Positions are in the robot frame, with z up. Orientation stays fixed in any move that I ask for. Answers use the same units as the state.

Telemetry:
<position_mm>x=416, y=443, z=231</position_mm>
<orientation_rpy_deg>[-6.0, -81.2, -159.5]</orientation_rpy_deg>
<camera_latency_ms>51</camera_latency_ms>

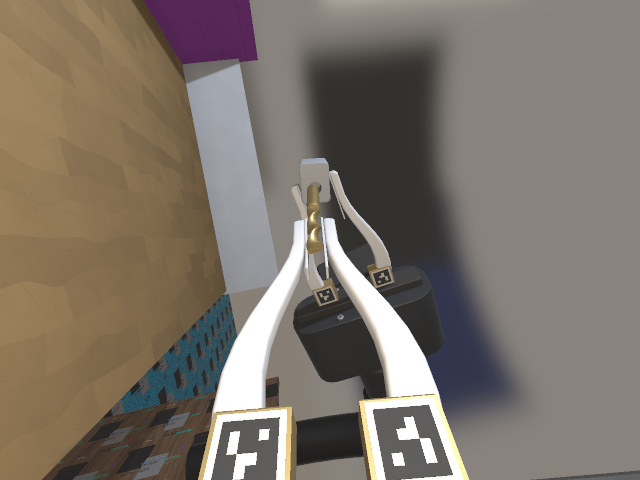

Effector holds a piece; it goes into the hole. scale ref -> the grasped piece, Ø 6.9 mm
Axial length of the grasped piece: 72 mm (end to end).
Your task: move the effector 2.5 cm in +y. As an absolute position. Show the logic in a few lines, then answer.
Now at x=416, y=443, z=231
Move by x=0, y=25, z=0
x: 416 + 0 = 416
y: 443 + 25 = 468
z: 231 + 0 = 231
Final answer: x=416, y=468, z=231
